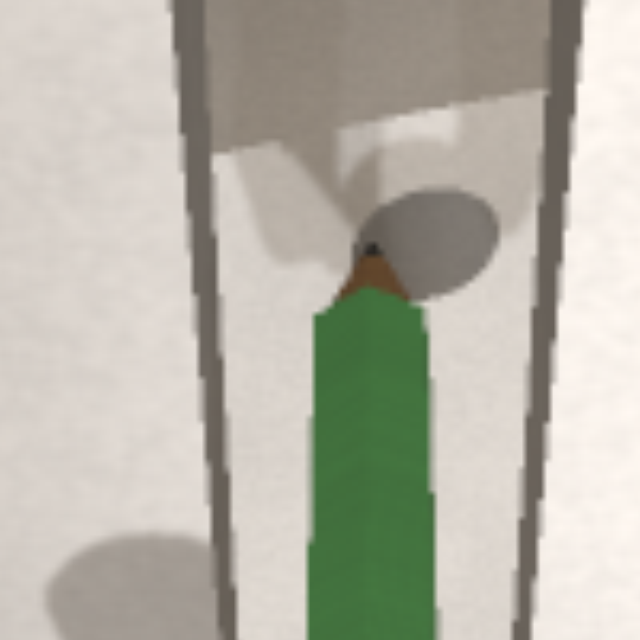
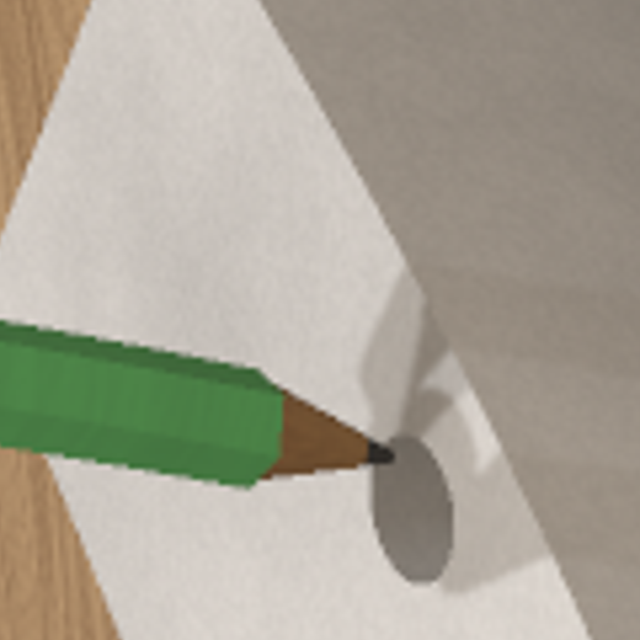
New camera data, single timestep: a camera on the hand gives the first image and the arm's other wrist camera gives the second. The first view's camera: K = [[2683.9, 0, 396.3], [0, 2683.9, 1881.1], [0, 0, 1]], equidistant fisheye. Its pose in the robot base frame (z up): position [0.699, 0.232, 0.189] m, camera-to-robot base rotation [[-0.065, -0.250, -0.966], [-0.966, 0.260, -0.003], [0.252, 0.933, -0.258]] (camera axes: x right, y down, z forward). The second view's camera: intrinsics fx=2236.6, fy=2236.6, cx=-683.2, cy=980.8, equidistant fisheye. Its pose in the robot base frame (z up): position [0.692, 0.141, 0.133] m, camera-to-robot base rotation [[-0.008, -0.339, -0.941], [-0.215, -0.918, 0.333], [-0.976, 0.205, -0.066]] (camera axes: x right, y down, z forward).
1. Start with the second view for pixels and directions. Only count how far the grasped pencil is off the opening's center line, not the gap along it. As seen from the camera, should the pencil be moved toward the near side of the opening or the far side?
near

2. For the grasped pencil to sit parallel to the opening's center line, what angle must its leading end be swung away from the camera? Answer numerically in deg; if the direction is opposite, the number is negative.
-1.9

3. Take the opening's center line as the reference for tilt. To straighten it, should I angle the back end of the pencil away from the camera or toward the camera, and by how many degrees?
Away from the camera, 1.9 degrees

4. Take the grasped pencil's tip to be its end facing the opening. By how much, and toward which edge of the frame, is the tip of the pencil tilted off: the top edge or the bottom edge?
16.2° toward the bottom edge

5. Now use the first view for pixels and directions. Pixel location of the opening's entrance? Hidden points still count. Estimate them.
[425, 245]

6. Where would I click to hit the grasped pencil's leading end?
[372, 248]

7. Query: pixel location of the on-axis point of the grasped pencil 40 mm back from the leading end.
[373, 598]

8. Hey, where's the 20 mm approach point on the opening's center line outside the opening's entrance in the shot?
[506, 429]

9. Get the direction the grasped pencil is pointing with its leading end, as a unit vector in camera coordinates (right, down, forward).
[-0.01, -0.92, 0.40]

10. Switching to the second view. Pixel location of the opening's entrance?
[411, 509]

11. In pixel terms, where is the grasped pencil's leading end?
[391, 457]

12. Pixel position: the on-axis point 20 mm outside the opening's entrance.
[165, 549]

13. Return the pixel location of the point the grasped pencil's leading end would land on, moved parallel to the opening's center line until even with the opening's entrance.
[394, 456]

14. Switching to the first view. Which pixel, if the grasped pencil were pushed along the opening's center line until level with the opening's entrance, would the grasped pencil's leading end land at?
[371, 246]
